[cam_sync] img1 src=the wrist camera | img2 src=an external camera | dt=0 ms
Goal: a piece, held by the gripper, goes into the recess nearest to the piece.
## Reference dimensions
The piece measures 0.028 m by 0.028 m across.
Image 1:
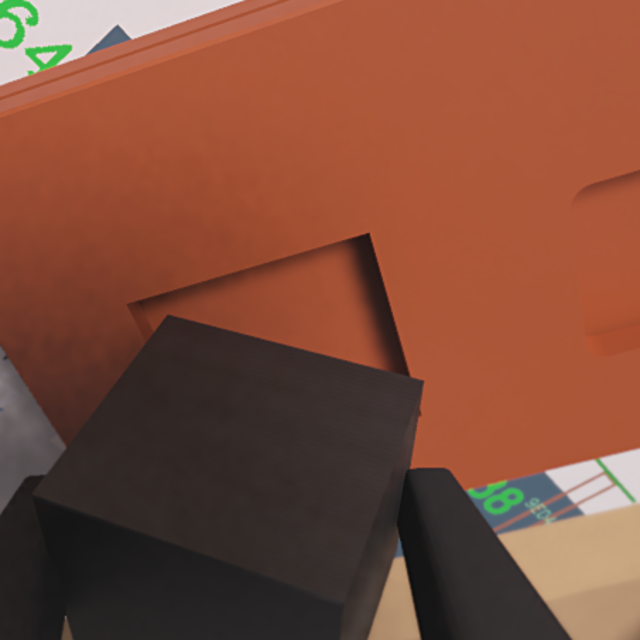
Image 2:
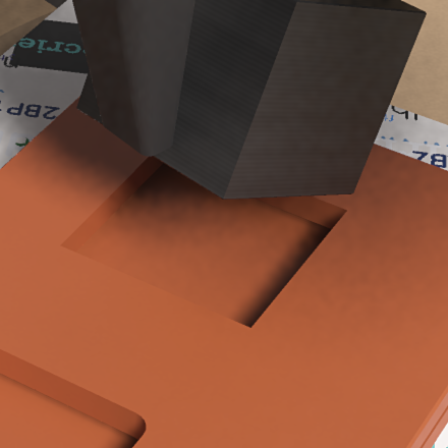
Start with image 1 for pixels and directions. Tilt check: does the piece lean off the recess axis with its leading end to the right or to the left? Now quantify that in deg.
right, 24 degrees
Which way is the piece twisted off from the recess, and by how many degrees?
Clockwise, 18°
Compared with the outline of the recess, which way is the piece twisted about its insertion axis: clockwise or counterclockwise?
It's twisted clockwise.
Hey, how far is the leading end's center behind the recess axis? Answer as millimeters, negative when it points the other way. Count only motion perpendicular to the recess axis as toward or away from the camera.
0.0
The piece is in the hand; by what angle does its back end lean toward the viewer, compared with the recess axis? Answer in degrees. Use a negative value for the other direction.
-2
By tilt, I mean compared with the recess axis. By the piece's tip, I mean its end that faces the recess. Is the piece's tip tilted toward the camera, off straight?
Yes.
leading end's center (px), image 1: (288, 437)
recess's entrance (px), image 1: (282, 363)
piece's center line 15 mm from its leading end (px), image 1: (236, 540)
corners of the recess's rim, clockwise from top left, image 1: (126, 304), (369, 232), (422, 416), (211, 469)
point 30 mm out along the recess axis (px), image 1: (300, 557)
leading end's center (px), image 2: (215, 152)
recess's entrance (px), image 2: (205, 227)
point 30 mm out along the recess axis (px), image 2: (226, 49)
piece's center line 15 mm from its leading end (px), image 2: (252, 49)
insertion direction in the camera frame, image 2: [-0.01, 0.74, 0.67]
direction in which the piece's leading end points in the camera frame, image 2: [-0.28, 0.88, 0.38]
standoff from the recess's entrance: 13.3 mm
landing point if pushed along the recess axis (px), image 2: (206, 227)
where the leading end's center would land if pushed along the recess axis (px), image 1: (281, 363)
